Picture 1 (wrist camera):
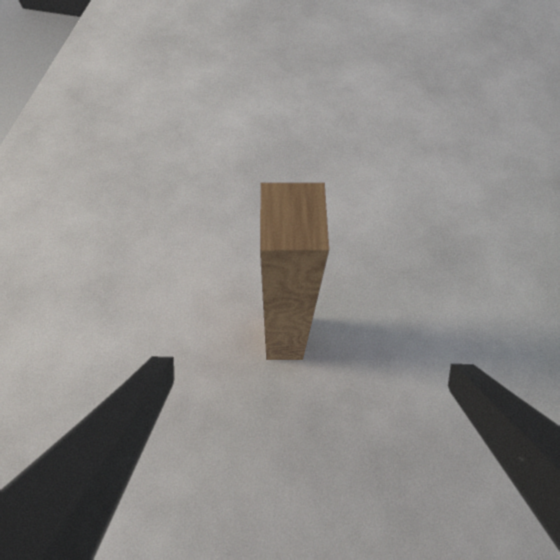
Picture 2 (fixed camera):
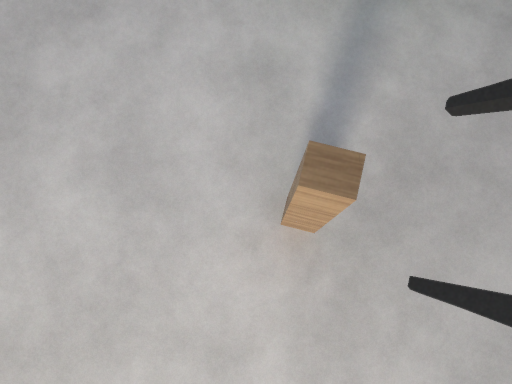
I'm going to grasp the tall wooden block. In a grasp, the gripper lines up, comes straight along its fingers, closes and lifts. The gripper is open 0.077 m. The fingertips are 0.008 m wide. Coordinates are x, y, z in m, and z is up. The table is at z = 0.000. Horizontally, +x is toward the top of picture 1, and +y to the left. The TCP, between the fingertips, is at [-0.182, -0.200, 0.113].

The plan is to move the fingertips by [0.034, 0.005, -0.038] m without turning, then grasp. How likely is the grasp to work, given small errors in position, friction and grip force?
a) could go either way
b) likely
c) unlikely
a

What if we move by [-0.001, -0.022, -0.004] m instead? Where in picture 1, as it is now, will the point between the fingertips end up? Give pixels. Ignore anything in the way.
[385, 377]

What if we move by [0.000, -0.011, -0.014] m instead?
[342, 382]

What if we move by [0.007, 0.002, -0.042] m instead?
[298, 379]

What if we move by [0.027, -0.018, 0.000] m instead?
[367, 284]
